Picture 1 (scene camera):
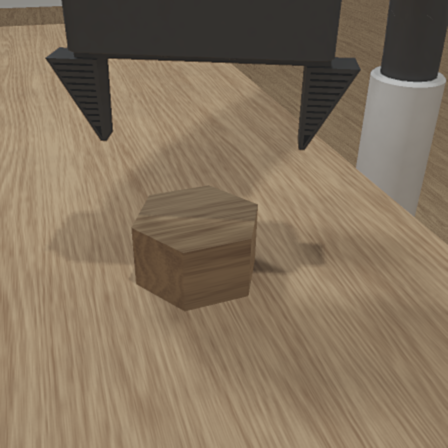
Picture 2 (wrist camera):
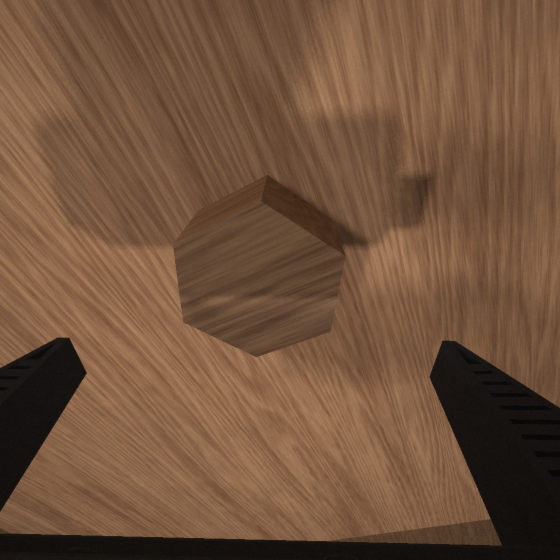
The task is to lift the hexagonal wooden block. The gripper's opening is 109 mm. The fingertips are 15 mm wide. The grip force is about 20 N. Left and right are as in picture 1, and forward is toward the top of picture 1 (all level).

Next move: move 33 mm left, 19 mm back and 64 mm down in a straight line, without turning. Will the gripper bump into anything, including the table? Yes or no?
Yes
